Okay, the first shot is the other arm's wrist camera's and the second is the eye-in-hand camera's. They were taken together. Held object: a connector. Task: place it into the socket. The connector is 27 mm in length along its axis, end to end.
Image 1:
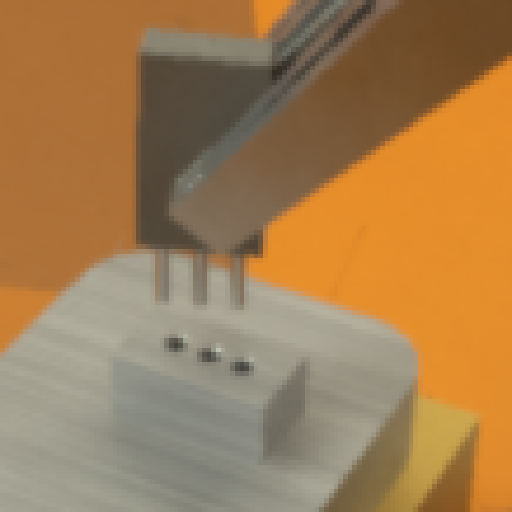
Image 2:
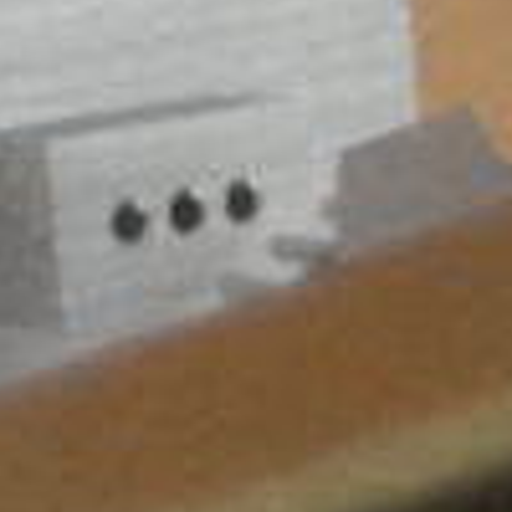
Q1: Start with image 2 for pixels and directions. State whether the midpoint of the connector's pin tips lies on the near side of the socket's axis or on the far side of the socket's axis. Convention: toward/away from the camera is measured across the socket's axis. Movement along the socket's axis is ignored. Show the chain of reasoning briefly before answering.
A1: Image 2: tip at (280, 248), socket at (187, 212)
Image 1: tip at (199, 302), socket at (209, 354)
Let g be the gap along the axis, d the offset away from image 2's camera, and s the offset downward in image 2
s ≈ 1.4 mm
In image 2 it looks 4.5 mm out along the axis: 0.63 g + 0.77 d = 4.5
In image 1 it looks -1.0 mm across the axis (right is positive): -0.77 d + 0.63 s = -1.0
Solving: g = 4.2 mm, d = 2.4 mm
Answer: far side
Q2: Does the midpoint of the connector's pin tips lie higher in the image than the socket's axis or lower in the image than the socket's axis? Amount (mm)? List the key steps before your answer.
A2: Tip at (280, 248), socket at (187, 212)
Gap along the axis ≈ 4.0 mm
Pushed straight in, it lands at (225, 244)
Its miss has a component of 29.0 px toward the bottom of the picture
Scale that way ≈ 20.96 px/mm
Offset = 29.0 / 20.96 = 1.4 mm
Answer: 1.4 mm lower
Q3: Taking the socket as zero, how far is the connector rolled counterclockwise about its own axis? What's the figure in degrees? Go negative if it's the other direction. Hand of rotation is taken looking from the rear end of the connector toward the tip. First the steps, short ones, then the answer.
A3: Across its tip, its midline runs from (275, 237) to (284, 259)
Matched to the socket, that would run from (279, 235) to (281, 261)
So it's rolled about 22° counterclockwise
Answer: +22
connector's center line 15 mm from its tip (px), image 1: (204, 165)
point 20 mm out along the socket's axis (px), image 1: (212, 176)
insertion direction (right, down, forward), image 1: [-0.09, 0.78, 0.62]
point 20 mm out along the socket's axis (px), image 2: (476, 231)
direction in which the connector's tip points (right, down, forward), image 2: [-0.58, 0.02, 0.81]
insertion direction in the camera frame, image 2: [-0.58, 0.06, 0.81]
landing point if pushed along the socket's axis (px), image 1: (198, 336)
